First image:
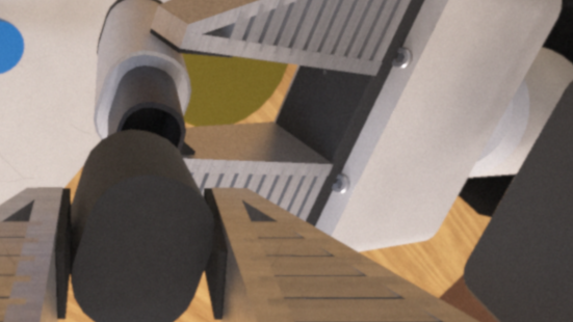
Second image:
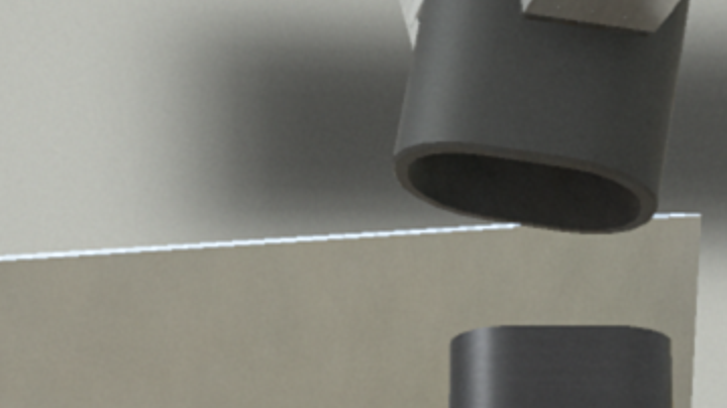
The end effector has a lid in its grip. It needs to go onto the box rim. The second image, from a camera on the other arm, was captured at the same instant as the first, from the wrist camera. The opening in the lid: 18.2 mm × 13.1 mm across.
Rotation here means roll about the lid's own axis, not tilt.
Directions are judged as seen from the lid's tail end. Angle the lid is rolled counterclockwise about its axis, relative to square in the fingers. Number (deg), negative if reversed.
-17.2
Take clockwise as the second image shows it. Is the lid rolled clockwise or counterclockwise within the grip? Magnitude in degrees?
Counterclockwise, 17.2°
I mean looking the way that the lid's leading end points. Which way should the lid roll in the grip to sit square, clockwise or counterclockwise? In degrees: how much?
Counterclockwise, 17.2°
